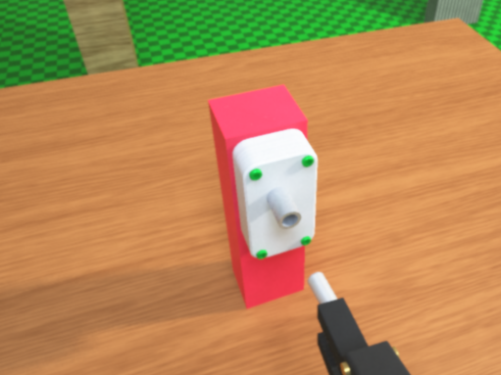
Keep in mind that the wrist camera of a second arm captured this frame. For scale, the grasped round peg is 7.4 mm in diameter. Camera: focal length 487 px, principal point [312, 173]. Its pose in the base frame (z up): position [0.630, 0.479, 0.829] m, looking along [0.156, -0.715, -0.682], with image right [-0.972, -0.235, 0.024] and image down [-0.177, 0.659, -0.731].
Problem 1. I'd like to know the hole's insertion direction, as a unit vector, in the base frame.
[0.59, -0.81, 0.00]
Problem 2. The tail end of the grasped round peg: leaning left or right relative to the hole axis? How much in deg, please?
3° right
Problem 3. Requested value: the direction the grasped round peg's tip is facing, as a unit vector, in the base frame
[0.66, -0.74, 0.15]
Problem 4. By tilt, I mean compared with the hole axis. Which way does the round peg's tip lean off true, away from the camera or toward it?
Toward
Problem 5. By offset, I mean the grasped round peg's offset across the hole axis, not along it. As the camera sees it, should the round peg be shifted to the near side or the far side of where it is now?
the near side
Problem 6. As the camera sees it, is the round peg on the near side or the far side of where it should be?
the far side
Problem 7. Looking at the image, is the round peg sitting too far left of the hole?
Yes
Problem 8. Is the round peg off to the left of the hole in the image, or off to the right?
It's off to the left.
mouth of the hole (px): [290, 220]
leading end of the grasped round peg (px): [314, 276]
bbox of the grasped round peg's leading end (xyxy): [308, 272, 319, 280]
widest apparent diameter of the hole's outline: 17 px
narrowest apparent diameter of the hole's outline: 10 px
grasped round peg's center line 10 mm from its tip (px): [325, 296]
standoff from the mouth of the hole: 28.8 mm
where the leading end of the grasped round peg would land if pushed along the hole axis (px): [289, 227]
